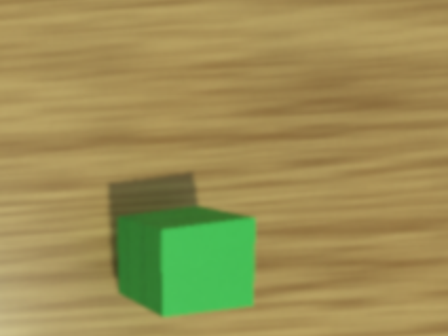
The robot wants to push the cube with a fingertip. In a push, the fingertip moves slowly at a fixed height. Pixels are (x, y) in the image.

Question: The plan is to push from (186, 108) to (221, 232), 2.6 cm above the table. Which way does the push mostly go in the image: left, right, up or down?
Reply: down

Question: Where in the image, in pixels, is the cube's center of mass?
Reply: (181, 258)

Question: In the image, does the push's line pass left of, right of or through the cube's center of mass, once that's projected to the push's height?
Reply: Right of it

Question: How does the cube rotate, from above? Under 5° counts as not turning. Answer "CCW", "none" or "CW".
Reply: CW
